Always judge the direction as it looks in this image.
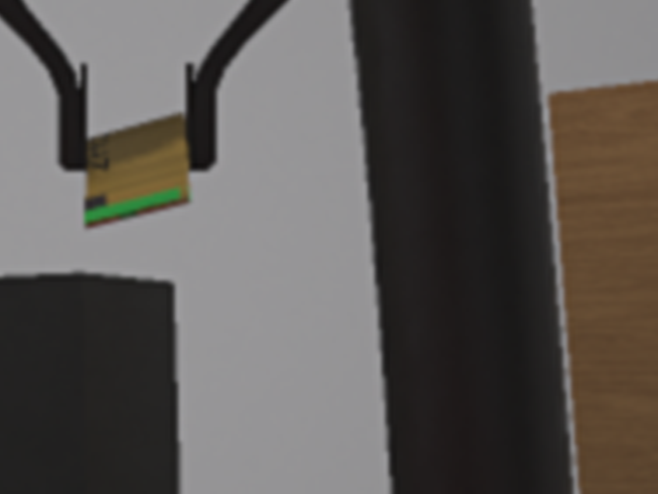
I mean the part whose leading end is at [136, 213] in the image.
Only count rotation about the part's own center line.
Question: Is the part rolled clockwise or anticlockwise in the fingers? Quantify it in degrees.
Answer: 18 degrees anticlockwise
